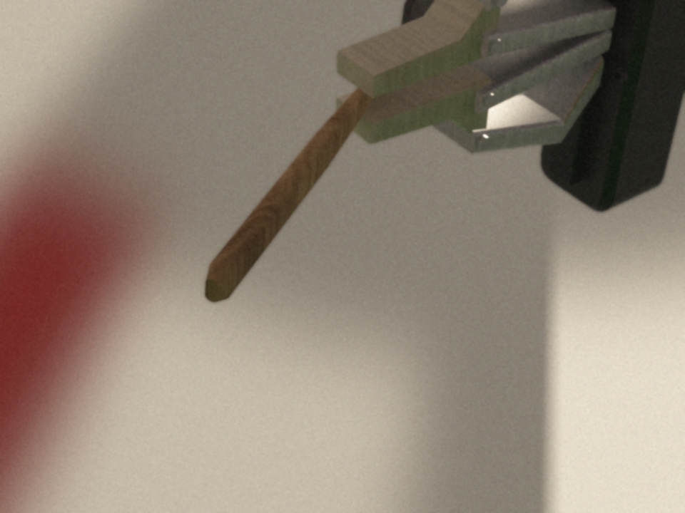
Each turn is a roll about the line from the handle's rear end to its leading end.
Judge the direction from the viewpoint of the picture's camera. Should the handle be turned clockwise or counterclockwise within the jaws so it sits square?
Counterclockwise
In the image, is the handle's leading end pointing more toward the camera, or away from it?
Toward
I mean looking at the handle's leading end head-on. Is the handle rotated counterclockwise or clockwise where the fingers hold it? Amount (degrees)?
Clockwise, 5.1°
